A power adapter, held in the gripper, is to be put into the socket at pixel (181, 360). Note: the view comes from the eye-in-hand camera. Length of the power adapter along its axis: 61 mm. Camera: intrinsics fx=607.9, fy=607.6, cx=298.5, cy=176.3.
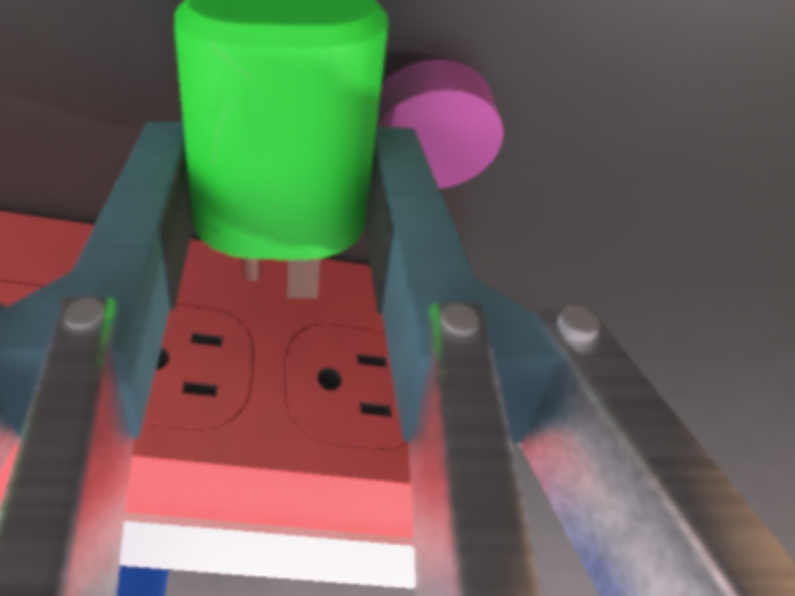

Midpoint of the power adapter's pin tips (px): (278, 275)

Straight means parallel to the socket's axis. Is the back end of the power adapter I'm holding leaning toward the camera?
No.
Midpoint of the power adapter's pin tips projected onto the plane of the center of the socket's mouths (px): (260, 336)
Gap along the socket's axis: 25.0 mm
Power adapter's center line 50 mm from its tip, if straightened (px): (334, 93)

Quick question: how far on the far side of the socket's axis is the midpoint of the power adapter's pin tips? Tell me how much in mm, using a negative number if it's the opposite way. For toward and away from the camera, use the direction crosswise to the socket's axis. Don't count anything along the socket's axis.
10.8

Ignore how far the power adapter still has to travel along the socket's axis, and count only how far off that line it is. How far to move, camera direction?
10.8 mm toward the camera.

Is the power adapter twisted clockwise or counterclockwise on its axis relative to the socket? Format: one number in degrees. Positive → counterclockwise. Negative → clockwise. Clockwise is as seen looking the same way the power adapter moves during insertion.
0.3
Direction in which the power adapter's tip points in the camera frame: [-0.03, 0.82, 0.57]
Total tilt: 13.6°
